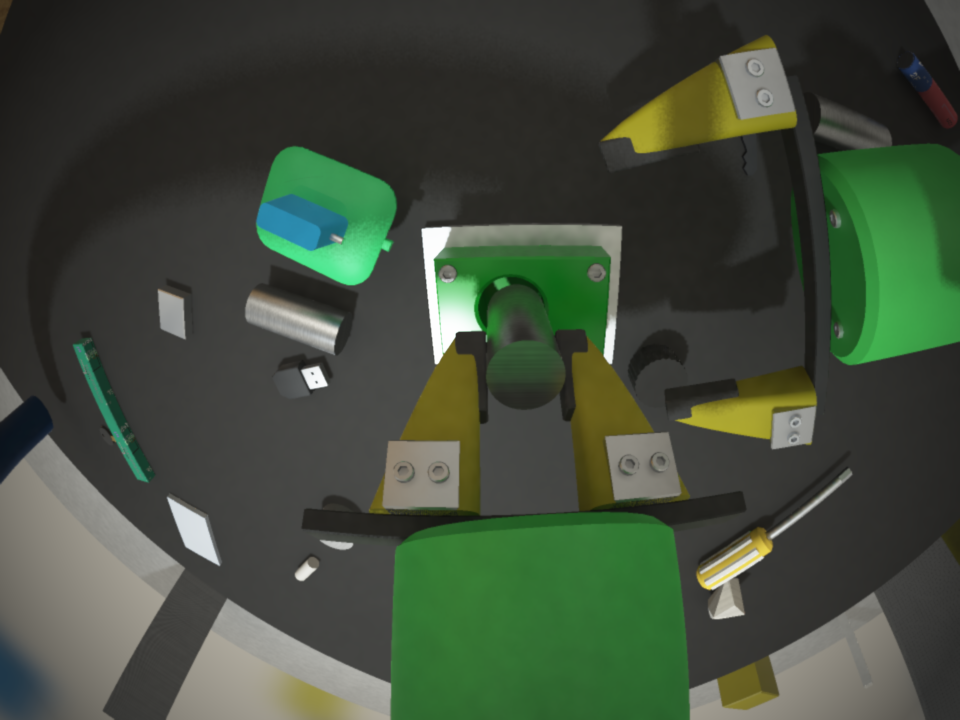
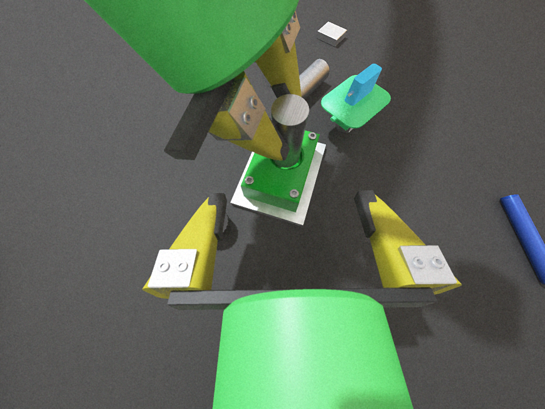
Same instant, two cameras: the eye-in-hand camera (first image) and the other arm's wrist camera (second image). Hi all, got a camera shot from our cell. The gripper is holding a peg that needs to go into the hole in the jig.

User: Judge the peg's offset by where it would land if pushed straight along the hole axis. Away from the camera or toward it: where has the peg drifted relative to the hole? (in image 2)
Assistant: Toward it

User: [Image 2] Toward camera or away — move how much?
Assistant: 2 mm away from the camera.

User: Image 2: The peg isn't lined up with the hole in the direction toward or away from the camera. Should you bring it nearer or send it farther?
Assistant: Farther

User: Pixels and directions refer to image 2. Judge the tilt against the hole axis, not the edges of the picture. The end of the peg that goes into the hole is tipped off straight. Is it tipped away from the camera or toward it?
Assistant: away

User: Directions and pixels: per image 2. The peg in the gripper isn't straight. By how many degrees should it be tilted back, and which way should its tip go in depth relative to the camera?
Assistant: 4°, tip toward the camera
